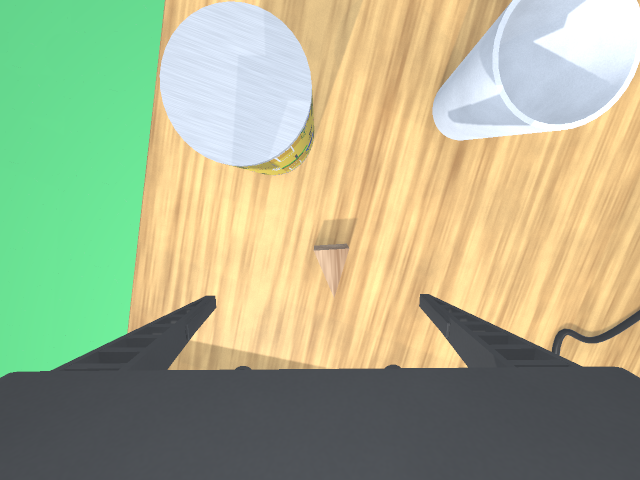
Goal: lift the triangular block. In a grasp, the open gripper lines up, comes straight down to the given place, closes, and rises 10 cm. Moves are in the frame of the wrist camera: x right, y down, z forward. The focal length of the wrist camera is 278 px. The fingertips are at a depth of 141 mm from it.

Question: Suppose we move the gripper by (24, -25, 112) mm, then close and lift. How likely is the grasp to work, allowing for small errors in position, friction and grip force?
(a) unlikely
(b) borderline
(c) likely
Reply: b
